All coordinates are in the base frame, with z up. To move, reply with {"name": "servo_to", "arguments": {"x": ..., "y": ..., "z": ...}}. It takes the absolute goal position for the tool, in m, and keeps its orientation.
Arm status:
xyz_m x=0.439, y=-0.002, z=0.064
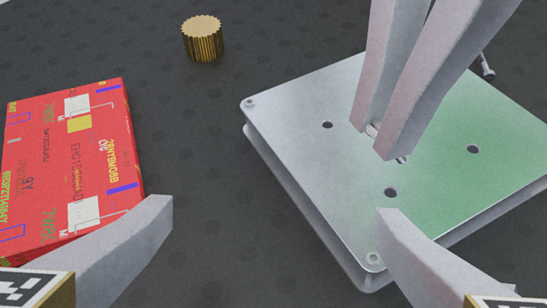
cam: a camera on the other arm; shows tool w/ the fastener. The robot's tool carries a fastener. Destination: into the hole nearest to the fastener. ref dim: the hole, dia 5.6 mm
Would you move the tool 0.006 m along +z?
{"name": "servo_to", "arguments": {"x": 0.439, "y": -0.002, "z": 0.070}}
